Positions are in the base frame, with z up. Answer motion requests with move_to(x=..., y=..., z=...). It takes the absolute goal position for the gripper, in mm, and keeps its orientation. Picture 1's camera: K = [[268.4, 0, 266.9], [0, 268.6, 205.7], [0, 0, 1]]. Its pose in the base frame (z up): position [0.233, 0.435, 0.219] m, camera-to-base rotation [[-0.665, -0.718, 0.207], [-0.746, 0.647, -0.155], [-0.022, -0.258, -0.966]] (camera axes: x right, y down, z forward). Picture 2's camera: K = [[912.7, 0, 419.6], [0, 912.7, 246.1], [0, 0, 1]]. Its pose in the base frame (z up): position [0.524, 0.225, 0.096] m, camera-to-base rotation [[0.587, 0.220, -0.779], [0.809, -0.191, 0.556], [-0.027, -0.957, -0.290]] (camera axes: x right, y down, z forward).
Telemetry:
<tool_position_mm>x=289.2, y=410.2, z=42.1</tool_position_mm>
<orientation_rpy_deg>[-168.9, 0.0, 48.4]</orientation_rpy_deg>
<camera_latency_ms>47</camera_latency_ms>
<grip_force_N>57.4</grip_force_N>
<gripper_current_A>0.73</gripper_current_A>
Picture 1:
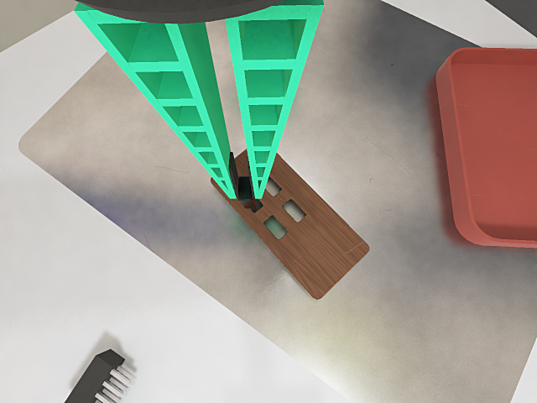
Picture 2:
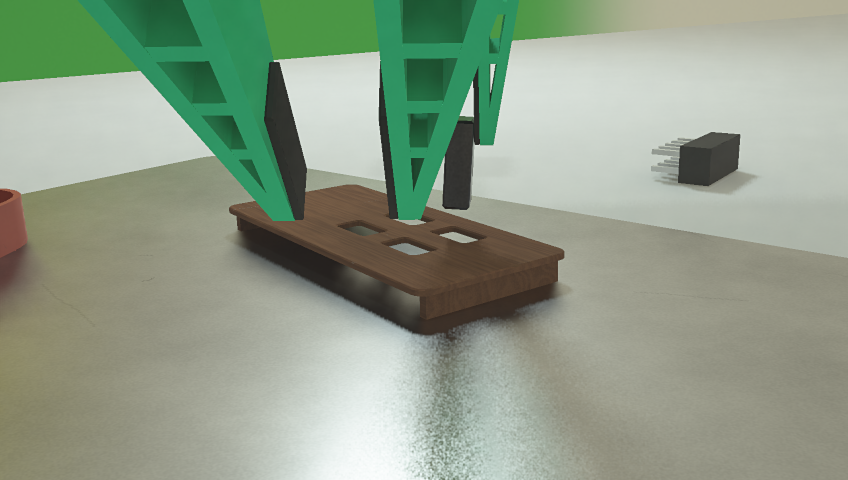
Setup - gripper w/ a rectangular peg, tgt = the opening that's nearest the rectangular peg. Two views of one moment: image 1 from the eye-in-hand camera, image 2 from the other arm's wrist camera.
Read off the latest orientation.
[-168.9, 0.0, 48.4]
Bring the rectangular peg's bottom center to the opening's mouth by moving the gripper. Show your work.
Now at x=289.2, y=410.2, z=42.1
Move by x=0.4, y=0.0, z=-10.0
x: 289.2 + 0.4 = 289.6
y: 410.2 + 0.0 = 410.2
z: 42.1 - 10.0 = 32.1
Answer: move_to(x=289.6, y=410.2, z=32.1)
